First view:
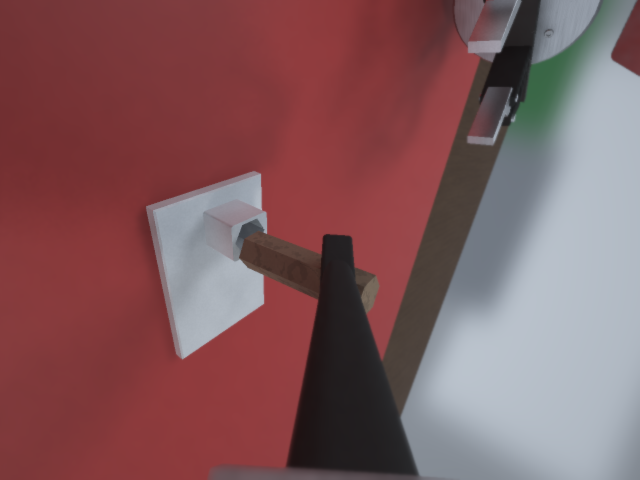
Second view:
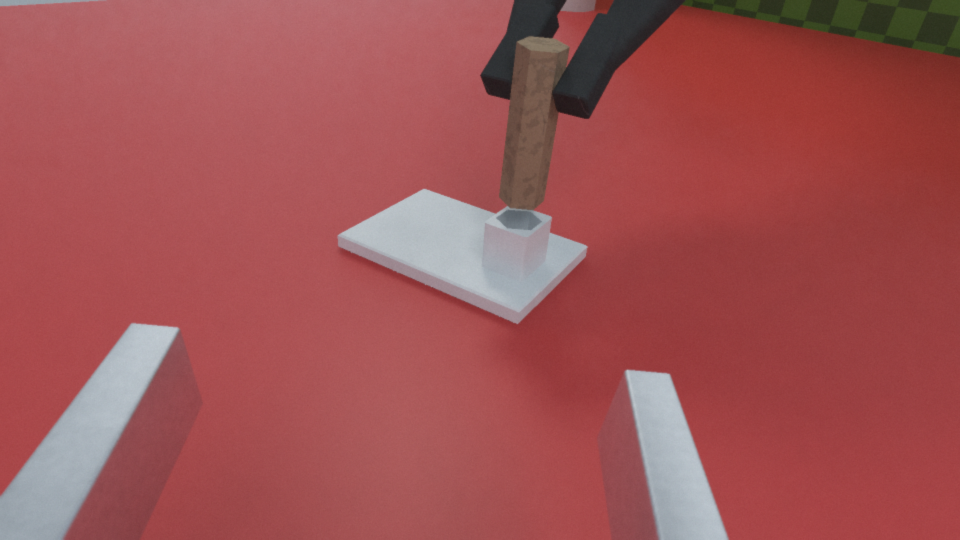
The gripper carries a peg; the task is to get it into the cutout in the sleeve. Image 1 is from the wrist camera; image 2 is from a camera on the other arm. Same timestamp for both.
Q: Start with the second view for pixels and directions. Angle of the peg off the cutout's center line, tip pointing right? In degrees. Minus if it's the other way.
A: -1
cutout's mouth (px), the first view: (250, 236)
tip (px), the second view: (521, 199)
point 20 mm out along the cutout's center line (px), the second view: (525, 163)
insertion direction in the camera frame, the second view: [-0.07, 0.84, 0.54]
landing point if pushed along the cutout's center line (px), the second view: (519, 213)
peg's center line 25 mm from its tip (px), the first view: (304, 270)
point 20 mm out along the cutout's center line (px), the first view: (287, 255)
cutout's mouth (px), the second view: (518, 219)
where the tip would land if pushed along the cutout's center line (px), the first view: (243, 244)
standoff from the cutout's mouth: 5.6 mm
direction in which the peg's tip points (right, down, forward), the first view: [-0.82, -0.29, 0.49]
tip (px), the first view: (253, 249)

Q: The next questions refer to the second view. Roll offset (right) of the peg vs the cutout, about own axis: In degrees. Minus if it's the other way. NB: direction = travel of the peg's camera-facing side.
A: +1

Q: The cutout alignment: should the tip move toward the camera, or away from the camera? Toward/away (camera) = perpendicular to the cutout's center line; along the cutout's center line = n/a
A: toward
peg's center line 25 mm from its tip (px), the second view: (531, 129)

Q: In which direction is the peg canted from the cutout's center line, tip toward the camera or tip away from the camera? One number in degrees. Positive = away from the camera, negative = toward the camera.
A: +5

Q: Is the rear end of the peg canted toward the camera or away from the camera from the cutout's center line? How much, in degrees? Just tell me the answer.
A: toward, 5 degrees
